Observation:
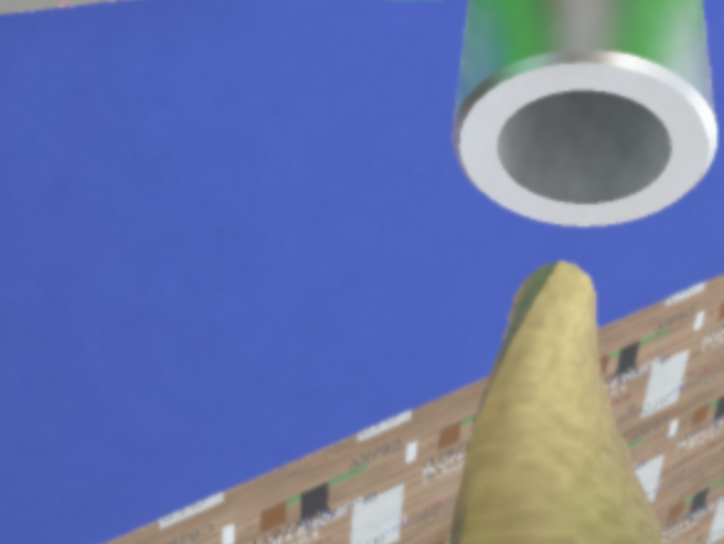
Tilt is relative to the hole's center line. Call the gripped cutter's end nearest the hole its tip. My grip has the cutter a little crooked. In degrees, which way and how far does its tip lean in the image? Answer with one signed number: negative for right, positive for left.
3°
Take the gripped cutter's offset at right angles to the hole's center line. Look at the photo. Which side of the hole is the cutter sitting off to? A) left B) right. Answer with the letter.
A
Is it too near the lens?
Yes
